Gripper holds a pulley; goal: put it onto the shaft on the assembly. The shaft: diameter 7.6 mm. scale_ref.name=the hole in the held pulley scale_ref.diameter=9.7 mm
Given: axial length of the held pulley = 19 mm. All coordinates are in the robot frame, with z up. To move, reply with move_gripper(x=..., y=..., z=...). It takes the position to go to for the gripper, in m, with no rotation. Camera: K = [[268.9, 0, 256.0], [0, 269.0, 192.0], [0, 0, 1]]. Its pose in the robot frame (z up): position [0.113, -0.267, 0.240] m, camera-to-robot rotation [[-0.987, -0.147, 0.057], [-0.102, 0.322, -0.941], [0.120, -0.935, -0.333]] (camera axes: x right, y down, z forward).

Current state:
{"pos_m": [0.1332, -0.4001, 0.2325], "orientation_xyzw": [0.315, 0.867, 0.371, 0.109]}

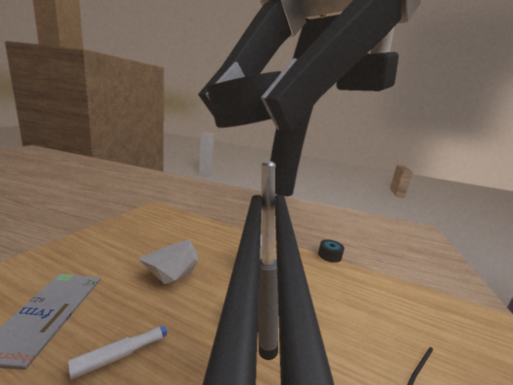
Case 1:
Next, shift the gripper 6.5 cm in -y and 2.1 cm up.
move_gripper(x=0.1332, y=-0.4651, z=0.2535)
